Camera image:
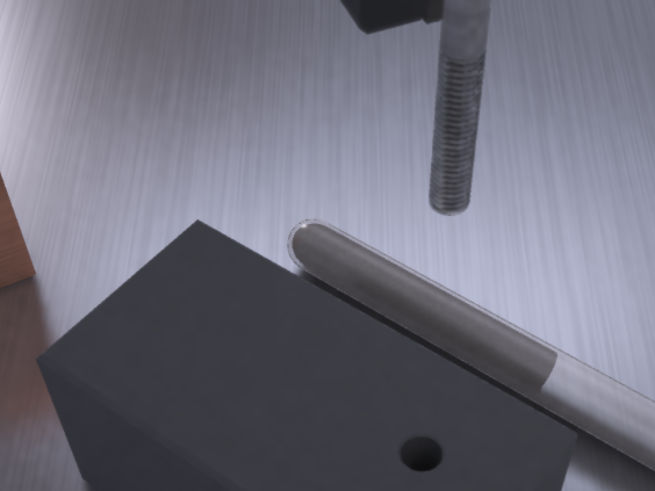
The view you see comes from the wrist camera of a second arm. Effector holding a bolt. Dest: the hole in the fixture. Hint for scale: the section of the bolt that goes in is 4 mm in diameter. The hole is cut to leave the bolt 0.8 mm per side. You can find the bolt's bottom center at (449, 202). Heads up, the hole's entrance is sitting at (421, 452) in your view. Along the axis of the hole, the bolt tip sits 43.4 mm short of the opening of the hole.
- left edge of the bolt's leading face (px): (428, 200)
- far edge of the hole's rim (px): (423, 435)
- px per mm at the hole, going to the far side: 6.4
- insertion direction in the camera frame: [0.03, 0.56, 0.83]
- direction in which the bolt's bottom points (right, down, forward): [0.03, 0.56, 0.83]
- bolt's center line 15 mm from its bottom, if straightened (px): (461, 70)
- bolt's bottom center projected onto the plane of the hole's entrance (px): (425, 453)

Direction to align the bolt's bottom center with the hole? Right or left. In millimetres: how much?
0.6 mm left

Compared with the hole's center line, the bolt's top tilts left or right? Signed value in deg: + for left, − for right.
0
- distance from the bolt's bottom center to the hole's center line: 0.6 mm
